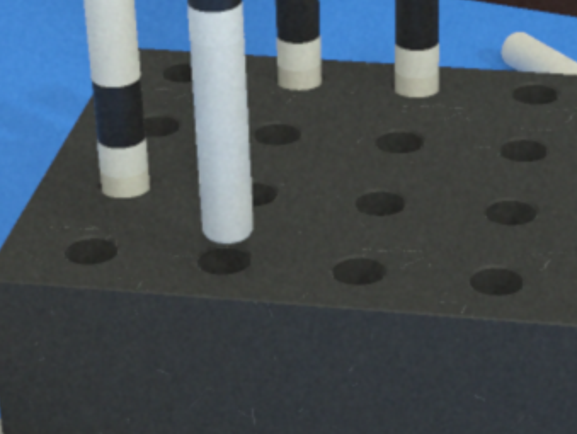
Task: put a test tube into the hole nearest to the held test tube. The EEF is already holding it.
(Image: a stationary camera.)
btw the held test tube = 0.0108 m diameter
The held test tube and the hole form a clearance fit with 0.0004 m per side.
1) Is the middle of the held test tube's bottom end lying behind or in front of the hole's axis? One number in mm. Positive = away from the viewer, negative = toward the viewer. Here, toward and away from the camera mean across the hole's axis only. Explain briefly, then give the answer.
Tip at (228, 231), hole at (223, 259)
Gap along the axis ≈ 7.2 mm
Pushed straight in, it lands at (229, 260)
Its miss has a component of 1.3 px toward the viewer
Scale that way ≈ 2.38 px/mm
Offset = 1.3 / 2.38 = 0.5 mm
Answer: -0.5
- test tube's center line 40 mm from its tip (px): (218, 60)
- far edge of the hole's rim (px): (223, 246)
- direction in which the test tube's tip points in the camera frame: [0.01, 0.81, 0.58]
